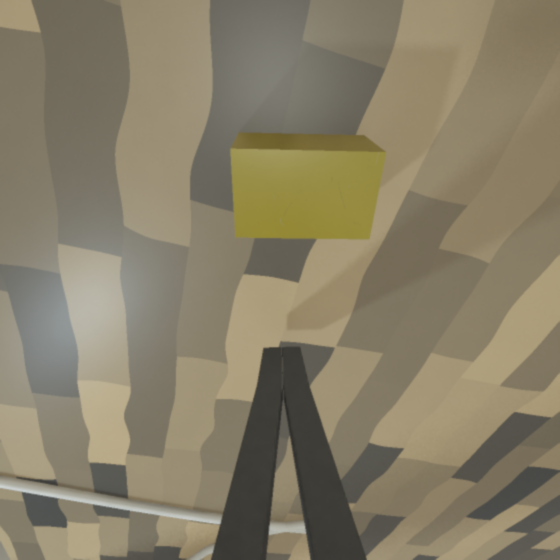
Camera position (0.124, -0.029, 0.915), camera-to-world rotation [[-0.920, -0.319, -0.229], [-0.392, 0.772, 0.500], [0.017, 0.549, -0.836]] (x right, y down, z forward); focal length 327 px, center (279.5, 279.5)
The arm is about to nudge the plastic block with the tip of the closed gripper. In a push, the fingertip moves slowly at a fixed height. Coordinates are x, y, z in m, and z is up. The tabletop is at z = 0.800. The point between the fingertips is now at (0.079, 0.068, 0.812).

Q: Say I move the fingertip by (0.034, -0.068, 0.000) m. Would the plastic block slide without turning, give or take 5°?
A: No.

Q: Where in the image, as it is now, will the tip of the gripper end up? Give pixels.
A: (269, 183)

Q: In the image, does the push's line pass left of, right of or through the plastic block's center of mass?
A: Left of it

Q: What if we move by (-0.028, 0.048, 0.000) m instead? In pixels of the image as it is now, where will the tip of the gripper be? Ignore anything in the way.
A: (294, 427)

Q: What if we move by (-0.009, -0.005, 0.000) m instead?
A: (306, 352)

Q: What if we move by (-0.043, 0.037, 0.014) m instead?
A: (332, 448)
